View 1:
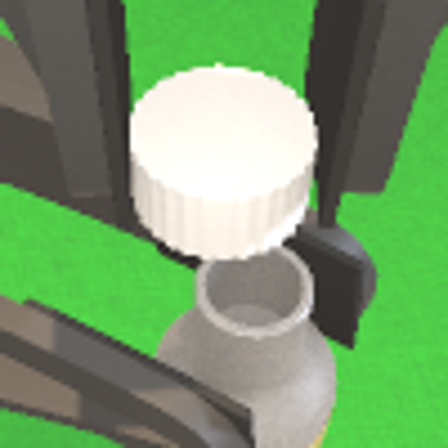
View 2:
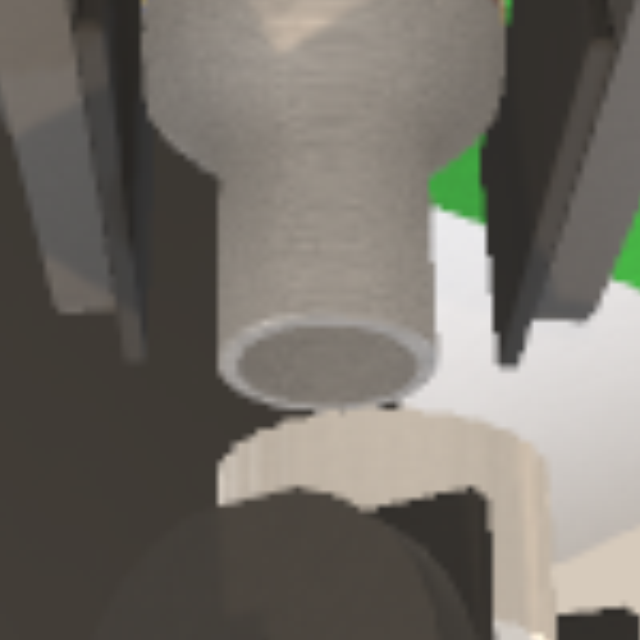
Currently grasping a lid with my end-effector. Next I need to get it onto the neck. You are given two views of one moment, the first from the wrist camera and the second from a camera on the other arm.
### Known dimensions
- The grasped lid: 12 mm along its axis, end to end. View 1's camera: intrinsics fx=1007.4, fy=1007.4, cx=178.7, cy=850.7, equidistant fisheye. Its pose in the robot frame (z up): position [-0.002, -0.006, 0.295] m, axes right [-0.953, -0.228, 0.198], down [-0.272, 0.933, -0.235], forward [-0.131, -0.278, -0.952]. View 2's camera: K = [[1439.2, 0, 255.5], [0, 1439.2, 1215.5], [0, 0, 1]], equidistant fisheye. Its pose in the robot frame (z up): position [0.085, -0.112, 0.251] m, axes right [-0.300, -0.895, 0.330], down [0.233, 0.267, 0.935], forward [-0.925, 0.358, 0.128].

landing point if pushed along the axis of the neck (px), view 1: [218, 243]
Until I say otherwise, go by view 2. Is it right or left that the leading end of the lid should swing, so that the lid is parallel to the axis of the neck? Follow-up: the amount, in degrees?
0°
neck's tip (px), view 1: [254, 285]
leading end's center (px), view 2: [384, 477]
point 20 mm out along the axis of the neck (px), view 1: [264, 191]
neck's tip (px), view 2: [327, 367]
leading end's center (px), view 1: [220, 191]
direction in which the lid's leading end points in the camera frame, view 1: [0.02, -0.02, 1.00]
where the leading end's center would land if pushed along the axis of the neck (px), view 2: [380, 318]
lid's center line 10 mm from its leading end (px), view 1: [222, 139]
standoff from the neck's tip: 11.3 mm
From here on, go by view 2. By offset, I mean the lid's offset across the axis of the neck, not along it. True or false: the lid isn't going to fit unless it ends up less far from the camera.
False
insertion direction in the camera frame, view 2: [0.00, -0.99, -0.10]
